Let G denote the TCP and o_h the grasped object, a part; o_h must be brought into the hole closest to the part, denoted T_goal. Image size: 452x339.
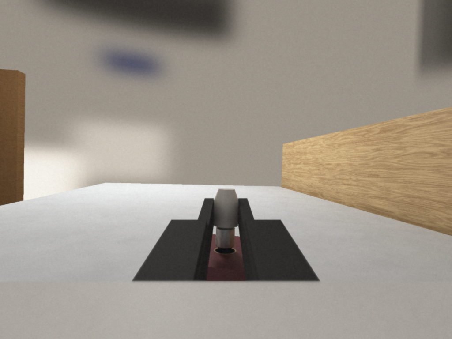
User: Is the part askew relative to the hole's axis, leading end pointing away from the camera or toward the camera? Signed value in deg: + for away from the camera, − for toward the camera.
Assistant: 0
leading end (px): x=224, y=247
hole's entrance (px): x=225, y=250
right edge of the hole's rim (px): x=234, y=250
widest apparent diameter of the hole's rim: 20 px
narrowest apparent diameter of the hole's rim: 7 px
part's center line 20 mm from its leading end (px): x=225, y=215
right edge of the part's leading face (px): x=231, y=248
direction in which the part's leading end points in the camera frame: [-0.03, 1.00, 0.02]
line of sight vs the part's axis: 72°
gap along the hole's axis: 2 mm
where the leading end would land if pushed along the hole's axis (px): x=224, y=250
